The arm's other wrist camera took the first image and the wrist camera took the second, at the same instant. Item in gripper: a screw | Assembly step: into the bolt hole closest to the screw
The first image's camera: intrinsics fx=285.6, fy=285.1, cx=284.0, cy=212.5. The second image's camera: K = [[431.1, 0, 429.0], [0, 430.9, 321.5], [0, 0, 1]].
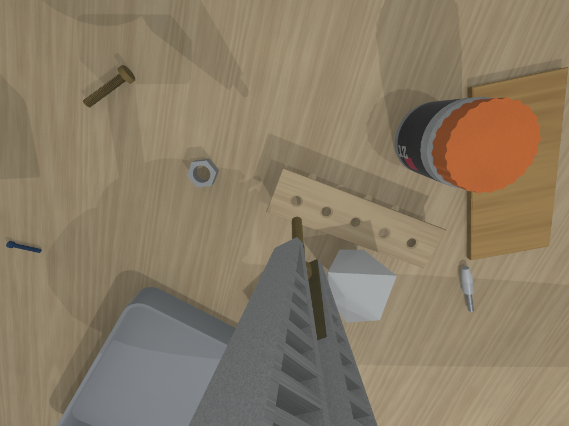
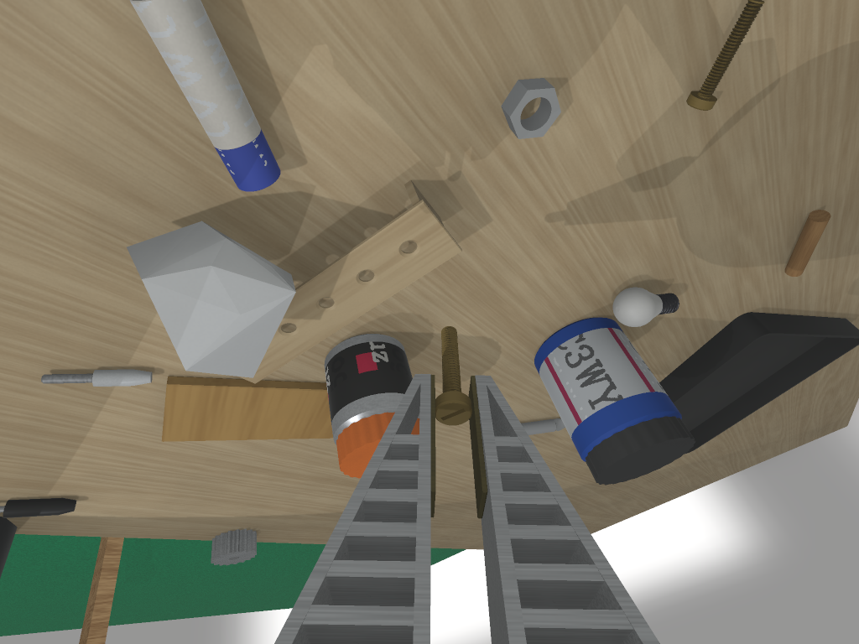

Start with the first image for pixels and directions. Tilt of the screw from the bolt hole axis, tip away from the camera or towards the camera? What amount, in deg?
towards, 19 deg
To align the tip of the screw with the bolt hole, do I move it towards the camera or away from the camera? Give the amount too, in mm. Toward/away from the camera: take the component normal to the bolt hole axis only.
away, 2.7 mm
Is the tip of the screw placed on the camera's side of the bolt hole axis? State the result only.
yes
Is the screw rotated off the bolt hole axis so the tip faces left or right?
right
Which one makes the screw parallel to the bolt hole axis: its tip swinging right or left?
left
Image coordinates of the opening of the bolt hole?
(296,200)
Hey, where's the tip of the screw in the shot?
(296,220)
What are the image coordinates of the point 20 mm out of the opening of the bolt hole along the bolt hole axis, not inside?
(298,211)
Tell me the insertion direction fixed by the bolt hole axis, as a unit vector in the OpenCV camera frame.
[-0.01, -0.32, 0.95]
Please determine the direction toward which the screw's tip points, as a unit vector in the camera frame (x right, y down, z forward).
[0.01, -0.61, 0.79]
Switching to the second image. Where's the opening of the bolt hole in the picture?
(409,248)
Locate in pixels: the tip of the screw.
(449,331)
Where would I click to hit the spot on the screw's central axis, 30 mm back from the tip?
(452,406)
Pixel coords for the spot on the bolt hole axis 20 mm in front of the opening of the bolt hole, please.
(422,286)
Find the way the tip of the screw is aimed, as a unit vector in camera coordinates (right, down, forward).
[0.01, -0.61, 0.79]
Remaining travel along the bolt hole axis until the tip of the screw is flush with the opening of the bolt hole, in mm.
40.9 mm
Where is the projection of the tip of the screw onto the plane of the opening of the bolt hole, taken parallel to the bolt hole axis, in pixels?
(417,247)
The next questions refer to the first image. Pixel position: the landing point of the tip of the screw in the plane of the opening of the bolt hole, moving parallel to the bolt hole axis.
(293,197)
